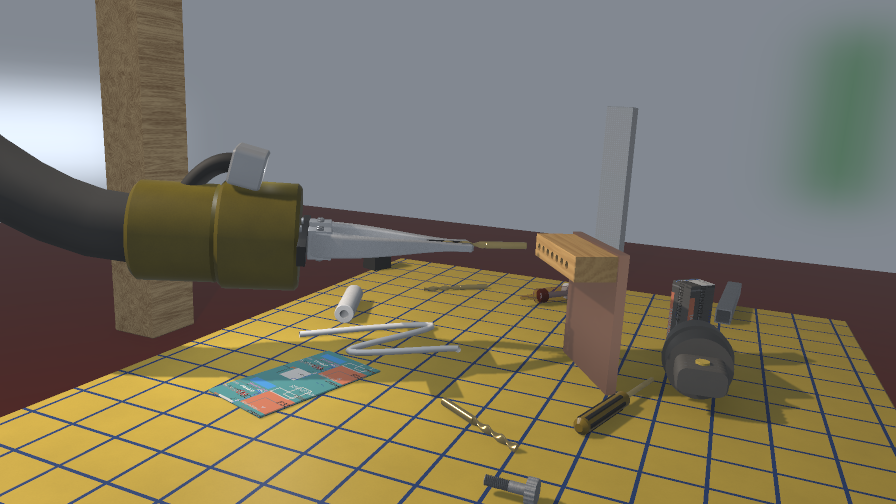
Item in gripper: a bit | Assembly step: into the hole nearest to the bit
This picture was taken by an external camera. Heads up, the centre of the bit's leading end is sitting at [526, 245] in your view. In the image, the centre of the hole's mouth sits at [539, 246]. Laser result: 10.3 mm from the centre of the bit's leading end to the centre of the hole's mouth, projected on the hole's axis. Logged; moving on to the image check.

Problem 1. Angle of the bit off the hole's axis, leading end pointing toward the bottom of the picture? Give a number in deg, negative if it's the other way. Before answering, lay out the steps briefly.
Leading end at [526, 245]
30 mm back along its center line: [489, 244]
If it were straight, that would be at [489, 245]
The difference has a component of 0.5 px toward the top of the picture
At about 1.27 px/mm, that's 0.5 / 1.27 = 0.4 mm
Its rear end leans asin(0.4 / 30) = 1° that way, so its leading end points toward the bottom of the picture
So: 1
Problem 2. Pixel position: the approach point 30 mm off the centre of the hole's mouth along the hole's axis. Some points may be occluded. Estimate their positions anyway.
[502, 246]
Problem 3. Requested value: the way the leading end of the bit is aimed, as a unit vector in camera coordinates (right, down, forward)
[0.99, 0.02, 0.13]
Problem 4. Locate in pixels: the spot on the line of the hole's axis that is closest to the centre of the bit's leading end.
[526, 246]
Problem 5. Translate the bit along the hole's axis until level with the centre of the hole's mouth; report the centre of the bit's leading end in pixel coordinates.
[538, 245]
